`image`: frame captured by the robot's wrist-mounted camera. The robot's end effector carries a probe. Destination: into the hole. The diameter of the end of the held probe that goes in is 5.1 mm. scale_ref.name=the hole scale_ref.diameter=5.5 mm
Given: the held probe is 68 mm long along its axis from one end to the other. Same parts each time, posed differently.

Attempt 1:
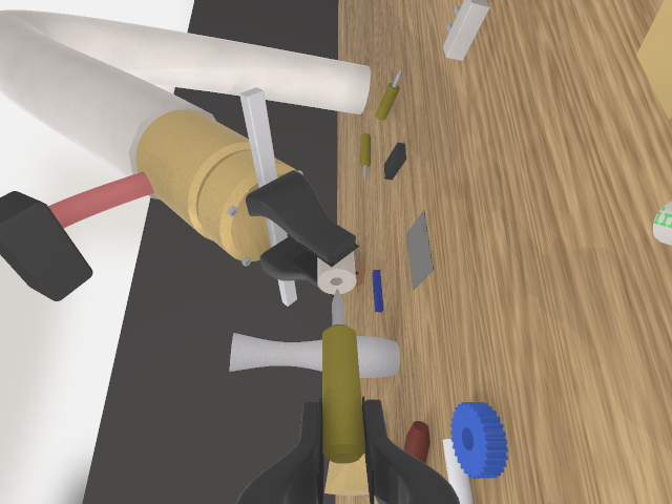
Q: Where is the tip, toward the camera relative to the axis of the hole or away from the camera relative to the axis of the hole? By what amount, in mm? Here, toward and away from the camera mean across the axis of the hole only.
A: 0.0 mm
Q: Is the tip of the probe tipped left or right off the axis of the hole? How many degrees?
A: 0°
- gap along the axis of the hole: 4.2 mm

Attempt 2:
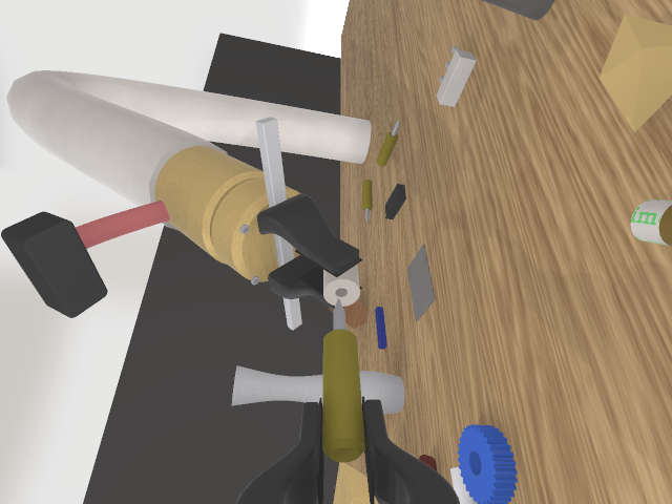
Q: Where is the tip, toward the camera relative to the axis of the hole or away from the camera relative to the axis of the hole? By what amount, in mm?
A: toward, 2.4 mm
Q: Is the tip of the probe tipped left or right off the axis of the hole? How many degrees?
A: 0°
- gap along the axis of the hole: 6.7 mm

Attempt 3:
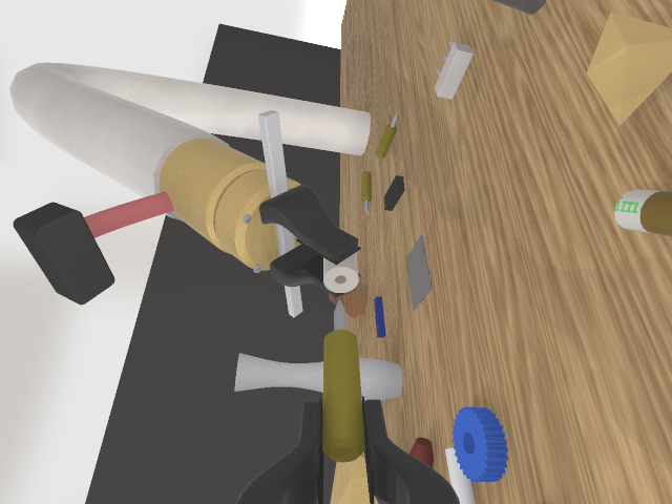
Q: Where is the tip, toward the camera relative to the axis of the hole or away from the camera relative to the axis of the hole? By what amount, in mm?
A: toward, 2.5 mm
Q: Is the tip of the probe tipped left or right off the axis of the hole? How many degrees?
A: right, 1°
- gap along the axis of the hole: 16.1 mm

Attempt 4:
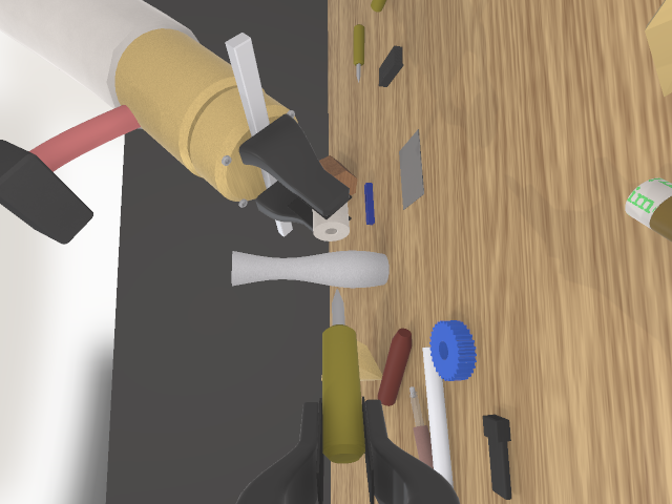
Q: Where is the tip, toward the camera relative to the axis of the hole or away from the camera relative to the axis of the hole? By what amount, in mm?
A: away, 0.1 mm
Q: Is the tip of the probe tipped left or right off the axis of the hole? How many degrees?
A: right, 1°
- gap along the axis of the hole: 29.4 mm

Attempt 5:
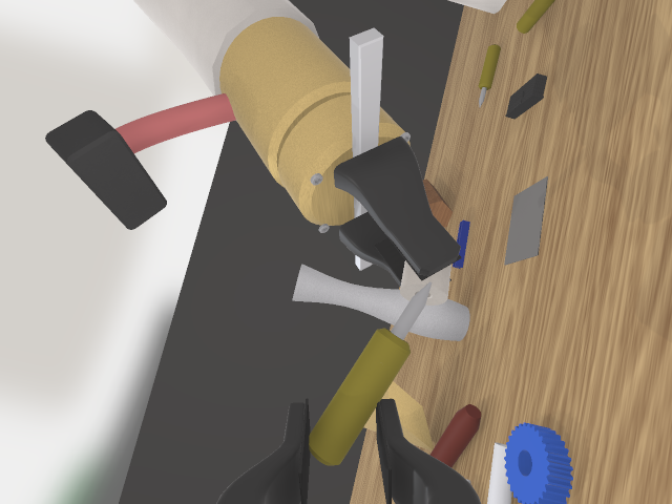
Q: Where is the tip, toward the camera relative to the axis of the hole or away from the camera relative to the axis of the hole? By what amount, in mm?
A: toward, 11.6 mm
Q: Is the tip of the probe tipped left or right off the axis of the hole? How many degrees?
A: right, 24°
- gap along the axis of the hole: 0.3 mm

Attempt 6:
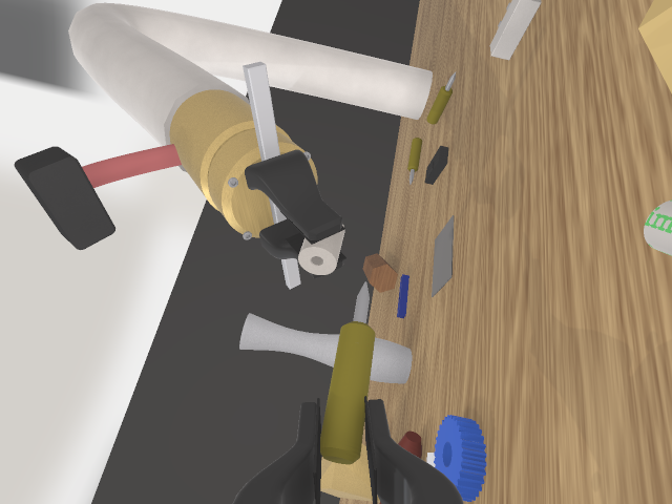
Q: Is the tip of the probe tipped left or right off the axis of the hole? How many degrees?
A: left, 1°
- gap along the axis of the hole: 7.2 mm

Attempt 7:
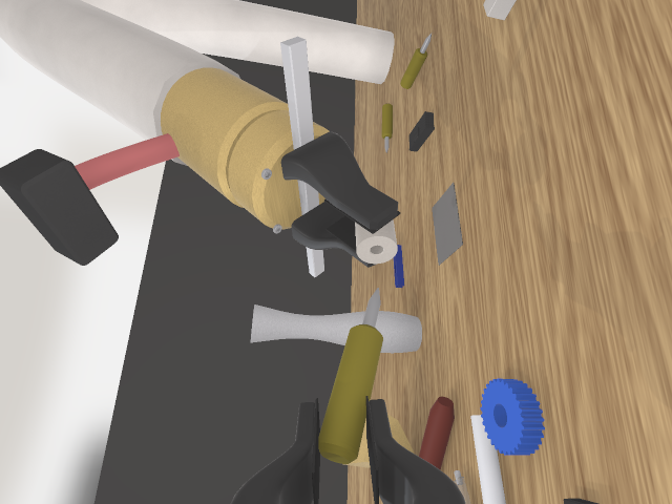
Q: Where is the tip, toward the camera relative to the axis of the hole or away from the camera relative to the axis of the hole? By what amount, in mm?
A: away, 11.9 mm
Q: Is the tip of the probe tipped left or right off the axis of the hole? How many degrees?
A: right, 16°
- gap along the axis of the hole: 10.7 mm

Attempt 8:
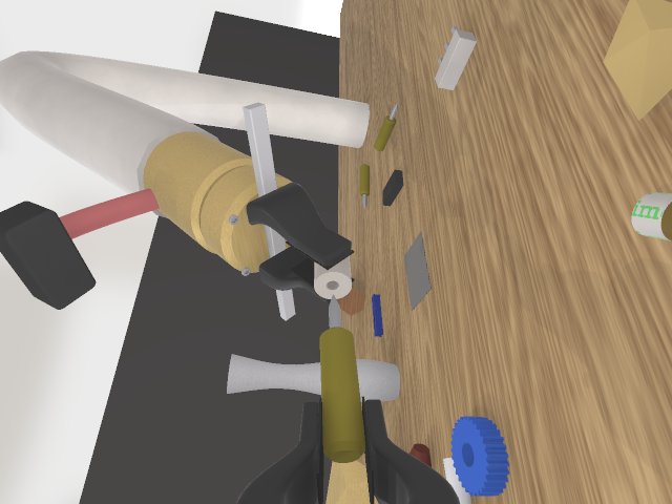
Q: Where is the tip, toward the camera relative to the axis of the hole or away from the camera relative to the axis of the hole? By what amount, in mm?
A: 0.0 mm
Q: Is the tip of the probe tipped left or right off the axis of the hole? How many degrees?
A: left, 2°
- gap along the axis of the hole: 5.7 mm
